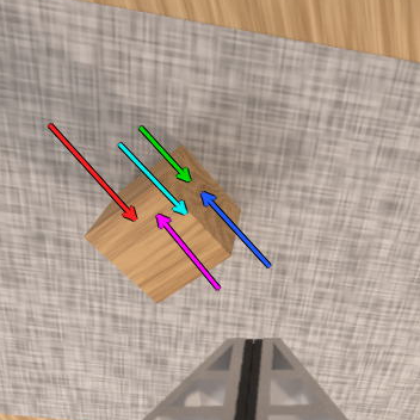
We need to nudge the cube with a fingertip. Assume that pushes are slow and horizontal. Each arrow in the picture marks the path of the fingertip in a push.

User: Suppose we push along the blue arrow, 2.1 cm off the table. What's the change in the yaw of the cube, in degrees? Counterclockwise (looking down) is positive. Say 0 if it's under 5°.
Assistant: 41
